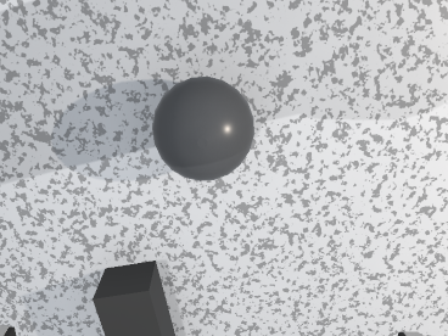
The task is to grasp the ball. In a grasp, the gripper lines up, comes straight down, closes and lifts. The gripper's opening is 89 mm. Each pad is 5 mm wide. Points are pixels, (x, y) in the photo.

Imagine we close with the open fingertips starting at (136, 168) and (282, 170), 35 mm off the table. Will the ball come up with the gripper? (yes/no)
no
